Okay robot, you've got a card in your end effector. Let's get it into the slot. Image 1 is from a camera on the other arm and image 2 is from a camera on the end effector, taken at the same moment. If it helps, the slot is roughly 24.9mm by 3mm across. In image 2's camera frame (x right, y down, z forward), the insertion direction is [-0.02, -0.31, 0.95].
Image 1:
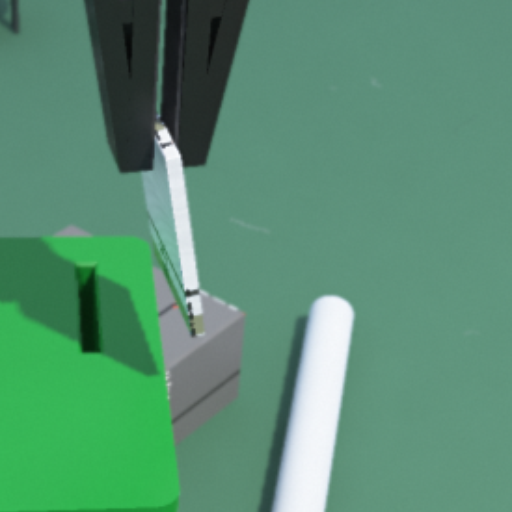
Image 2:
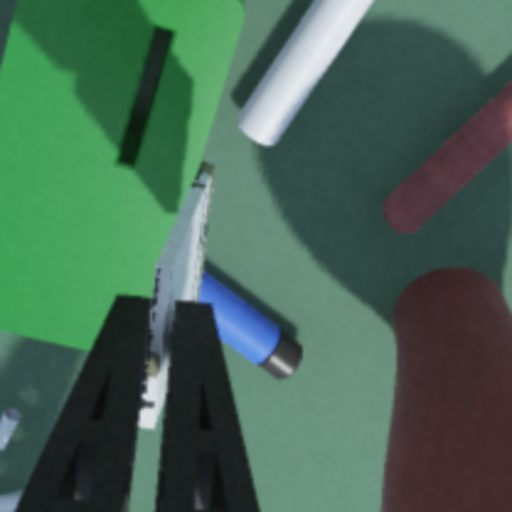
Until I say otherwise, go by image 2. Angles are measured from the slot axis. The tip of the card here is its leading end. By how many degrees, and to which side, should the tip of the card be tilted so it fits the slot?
9° to the left
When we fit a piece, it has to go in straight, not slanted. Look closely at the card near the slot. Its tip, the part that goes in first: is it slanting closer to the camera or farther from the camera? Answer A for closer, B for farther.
B
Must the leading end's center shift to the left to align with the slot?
yes
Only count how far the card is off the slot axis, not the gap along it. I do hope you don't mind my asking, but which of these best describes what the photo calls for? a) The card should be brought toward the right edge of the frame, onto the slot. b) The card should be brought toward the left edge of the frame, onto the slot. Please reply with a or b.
b
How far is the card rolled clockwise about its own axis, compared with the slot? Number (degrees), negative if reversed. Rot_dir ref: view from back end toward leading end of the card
-10
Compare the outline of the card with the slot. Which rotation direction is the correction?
Clockwise
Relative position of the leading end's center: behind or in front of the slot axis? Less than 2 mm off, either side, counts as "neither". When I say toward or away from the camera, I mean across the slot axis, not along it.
behind
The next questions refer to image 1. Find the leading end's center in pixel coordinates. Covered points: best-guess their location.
(178, 293)
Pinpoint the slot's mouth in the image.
(88, 305)
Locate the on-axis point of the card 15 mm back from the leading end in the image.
(167, 214)
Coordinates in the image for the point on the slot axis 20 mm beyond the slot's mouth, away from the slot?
(90, 205)
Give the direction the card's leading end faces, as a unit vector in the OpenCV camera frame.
[0.09, 0.81, 0.57]
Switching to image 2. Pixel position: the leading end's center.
(200, 231)
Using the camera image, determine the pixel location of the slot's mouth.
(144, 99)
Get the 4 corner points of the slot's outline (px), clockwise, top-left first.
(155, 26), (174, 31), (134, 168), (116, 163)
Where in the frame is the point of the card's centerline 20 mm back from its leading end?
(173, 300)
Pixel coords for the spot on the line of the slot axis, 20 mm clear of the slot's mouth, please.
(134, 156)
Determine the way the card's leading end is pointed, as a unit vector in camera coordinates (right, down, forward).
[0.14, -0.26, 0.96]
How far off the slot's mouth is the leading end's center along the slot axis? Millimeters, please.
12.4 mm
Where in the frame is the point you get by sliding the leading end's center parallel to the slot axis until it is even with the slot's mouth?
(202, 192)
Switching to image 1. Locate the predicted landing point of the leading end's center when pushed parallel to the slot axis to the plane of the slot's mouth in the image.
(175, 355)
